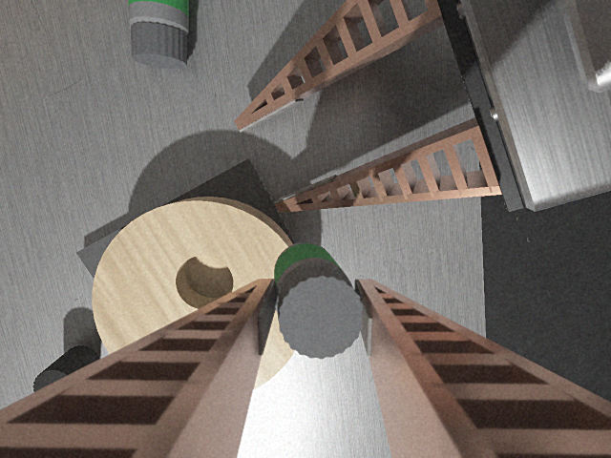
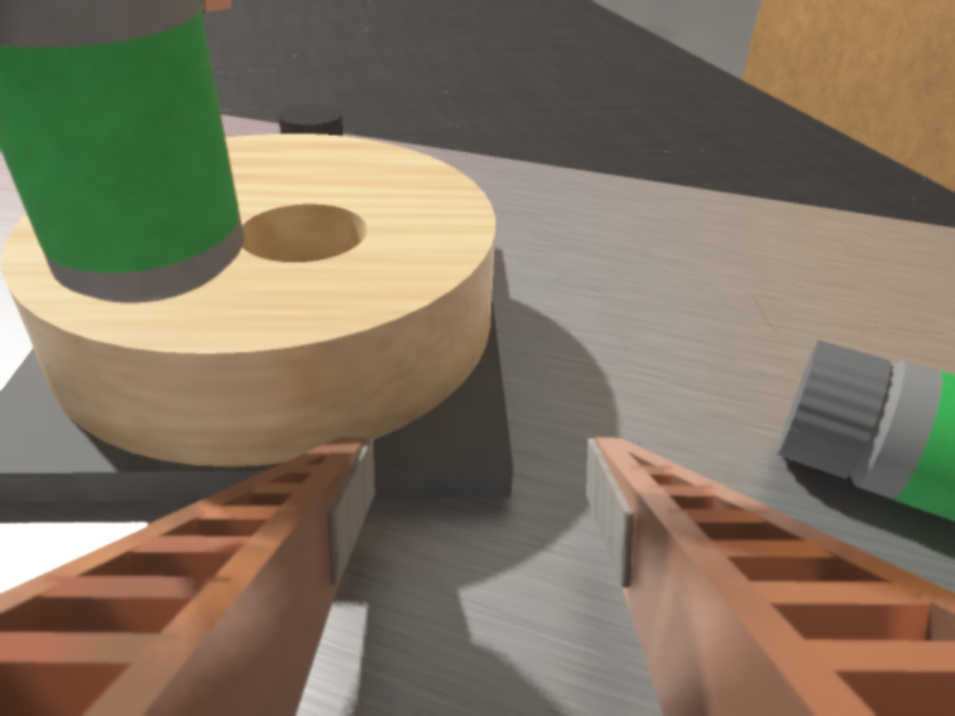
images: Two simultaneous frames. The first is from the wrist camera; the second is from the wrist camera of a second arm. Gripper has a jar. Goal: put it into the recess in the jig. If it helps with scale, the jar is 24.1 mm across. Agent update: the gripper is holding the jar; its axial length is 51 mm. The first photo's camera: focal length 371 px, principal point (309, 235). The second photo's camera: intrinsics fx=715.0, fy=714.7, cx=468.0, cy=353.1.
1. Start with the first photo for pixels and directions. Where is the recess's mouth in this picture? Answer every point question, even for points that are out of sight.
(204, 282)
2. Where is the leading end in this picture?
(304, 270)
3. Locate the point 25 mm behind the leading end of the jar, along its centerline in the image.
(311, 289)
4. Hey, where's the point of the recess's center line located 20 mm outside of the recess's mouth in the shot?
(193, 298)
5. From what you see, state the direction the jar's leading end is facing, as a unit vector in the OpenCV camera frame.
[-0.10, -0.15, 0.98]
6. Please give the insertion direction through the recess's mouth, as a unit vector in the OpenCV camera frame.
[-0.05, -0.18, 0.98]
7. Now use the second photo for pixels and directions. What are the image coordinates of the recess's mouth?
(303, 231)
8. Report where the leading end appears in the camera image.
(154, 259)
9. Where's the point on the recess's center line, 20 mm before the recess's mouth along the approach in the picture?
(291, 131)
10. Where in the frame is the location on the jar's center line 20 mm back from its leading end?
(110, 112)
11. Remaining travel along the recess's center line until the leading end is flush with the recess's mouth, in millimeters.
17.5 mm
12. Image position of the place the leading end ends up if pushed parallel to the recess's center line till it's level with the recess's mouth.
(181, 363)
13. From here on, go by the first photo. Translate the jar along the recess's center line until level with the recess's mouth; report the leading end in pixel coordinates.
(302, 260)
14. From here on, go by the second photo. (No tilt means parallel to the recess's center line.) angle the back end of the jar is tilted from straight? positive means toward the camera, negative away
+3°
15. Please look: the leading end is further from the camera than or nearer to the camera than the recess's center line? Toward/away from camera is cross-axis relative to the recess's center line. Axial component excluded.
nearer
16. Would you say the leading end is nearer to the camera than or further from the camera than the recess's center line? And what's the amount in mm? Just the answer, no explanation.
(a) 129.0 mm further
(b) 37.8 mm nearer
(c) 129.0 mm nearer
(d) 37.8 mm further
b
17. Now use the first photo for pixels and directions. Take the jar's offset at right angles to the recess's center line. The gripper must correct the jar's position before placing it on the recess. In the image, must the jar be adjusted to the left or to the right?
To the left
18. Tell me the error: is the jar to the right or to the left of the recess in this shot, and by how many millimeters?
To the right, 37.6 millimeters
